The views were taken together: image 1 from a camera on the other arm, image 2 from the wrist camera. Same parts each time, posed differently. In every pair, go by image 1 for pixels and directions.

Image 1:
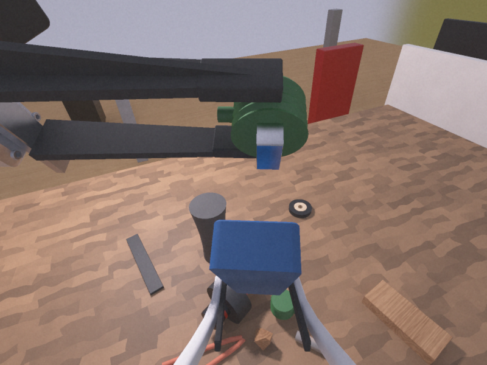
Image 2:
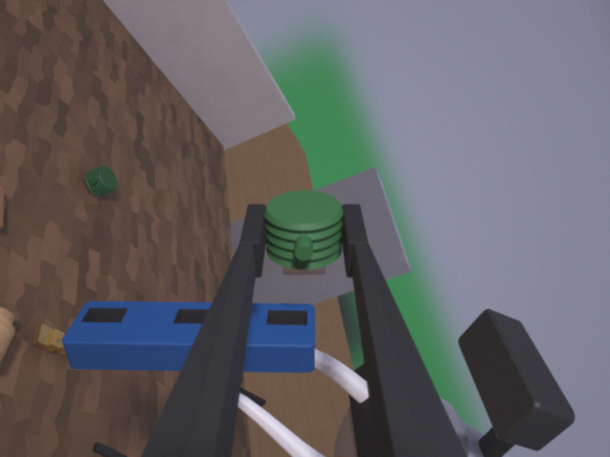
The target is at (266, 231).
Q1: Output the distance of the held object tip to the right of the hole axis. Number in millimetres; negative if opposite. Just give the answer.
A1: 0
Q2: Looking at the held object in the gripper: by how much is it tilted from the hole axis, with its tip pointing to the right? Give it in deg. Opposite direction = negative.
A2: +0.2
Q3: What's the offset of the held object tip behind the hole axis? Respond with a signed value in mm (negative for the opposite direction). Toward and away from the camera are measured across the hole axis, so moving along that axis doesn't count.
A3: -8
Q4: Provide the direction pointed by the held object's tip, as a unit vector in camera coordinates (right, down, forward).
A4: [-0.05, 0.89, -0.46]

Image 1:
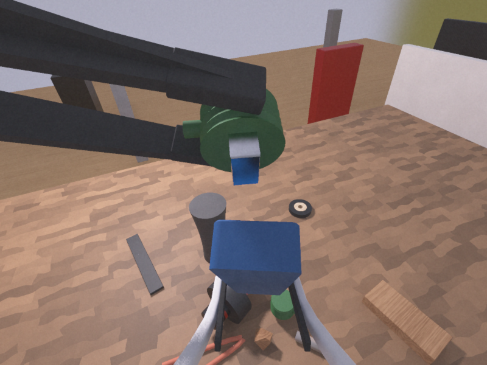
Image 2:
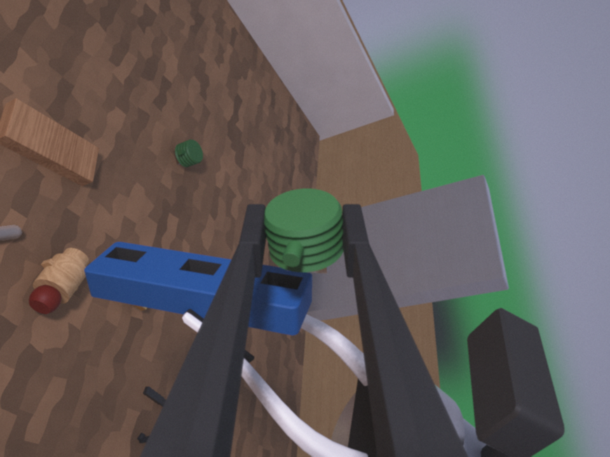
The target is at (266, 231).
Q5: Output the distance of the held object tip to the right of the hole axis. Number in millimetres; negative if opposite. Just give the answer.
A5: -8
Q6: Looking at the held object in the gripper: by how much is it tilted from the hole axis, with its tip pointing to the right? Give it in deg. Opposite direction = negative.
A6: +8.4
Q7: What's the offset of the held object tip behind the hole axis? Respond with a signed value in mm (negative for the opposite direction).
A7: -15
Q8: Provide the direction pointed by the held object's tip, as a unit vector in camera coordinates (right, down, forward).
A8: [0.09, 0.85, -0.51]

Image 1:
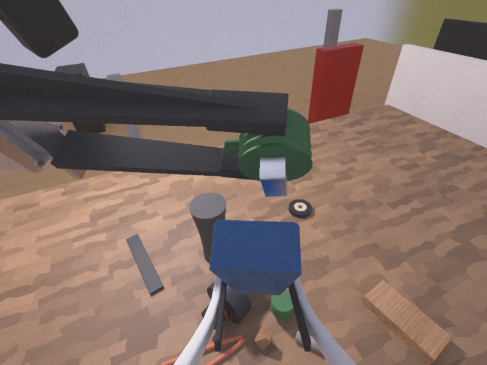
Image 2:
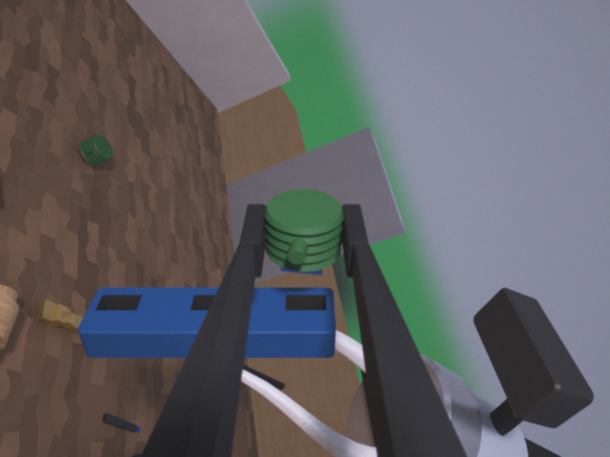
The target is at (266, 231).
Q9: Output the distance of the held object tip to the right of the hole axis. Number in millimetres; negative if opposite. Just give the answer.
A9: +3
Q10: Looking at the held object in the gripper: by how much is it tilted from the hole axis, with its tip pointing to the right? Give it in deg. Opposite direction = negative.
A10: +0.1
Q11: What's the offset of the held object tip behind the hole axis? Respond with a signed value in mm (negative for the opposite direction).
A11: +2
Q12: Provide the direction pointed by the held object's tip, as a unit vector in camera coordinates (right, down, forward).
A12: [-0.05, 0.90, -0.42]
